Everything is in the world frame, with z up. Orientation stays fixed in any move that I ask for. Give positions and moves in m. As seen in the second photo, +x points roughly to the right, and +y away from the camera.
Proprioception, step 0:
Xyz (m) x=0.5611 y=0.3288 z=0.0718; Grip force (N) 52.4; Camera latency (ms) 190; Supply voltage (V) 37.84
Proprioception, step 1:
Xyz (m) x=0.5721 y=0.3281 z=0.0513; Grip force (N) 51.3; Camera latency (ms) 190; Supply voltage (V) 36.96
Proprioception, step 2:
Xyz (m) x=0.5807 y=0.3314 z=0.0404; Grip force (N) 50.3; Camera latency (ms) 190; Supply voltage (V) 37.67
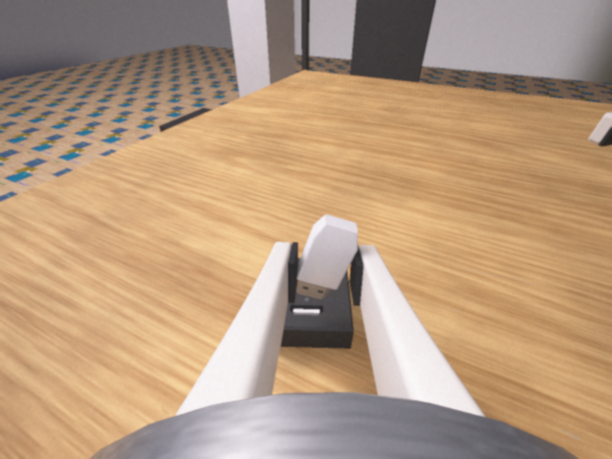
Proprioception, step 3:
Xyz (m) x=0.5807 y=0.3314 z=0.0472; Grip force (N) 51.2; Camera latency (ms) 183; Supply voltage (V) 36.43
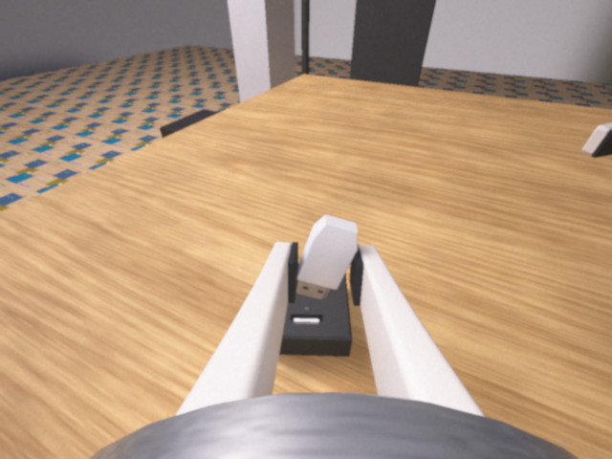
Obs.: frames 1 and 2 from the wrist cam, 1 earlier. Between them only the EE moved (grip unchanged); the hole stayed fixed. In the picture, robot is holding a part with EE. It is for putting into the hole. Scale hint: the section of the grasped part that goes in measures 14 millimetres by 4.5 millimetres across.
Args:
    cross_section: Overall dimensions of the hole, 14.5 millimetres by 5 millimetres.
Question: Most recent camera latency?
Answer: 183 ms
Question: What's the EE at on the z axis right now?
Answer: 0.0472
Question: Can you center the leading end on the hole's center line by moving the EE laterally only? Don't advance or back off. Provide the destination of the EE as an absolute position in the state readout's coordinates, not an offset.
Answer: x=0.5793 y=0.3320 z=0.0472
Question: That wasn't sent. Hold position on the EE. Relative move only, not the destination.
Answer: x=0.0000 y=0.0000 z=0.0000
